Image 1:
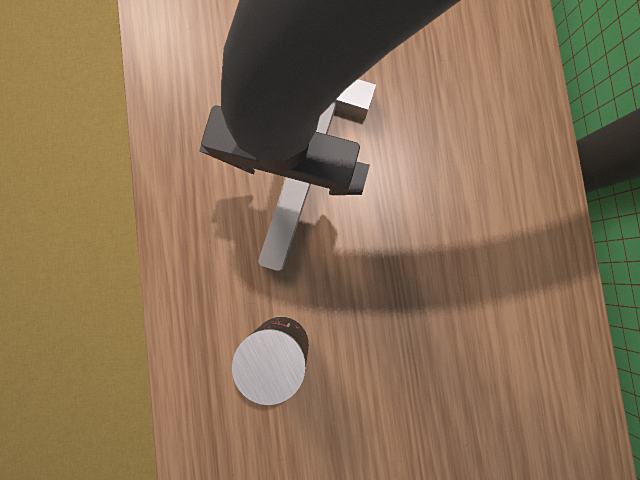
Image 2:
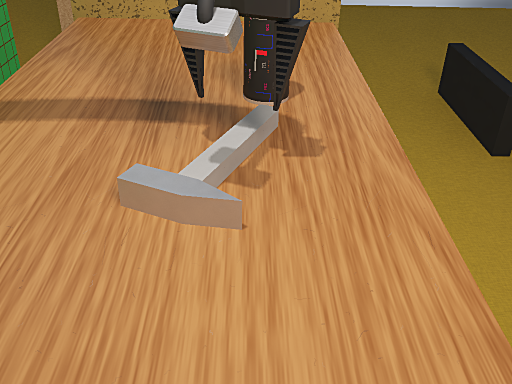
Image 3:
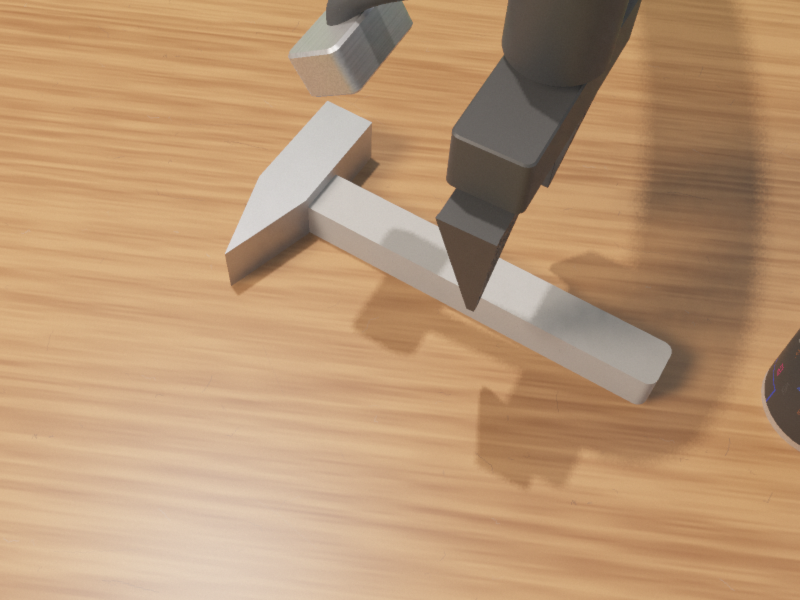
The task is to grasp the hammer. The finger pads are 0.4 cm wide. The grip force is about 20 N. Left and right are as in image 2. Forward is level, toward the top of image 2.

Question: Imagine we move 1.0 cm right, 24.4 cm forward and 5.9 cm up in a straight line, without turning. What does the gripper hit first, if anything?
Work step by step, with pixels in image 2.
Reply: Path of the gripper's tip: (237, 103) to (249, 0)
Height above the table: 6.2 cm to 12.1 cm
After 16.6 cm, a finger hits the can at (278, 15).
Answer: The can
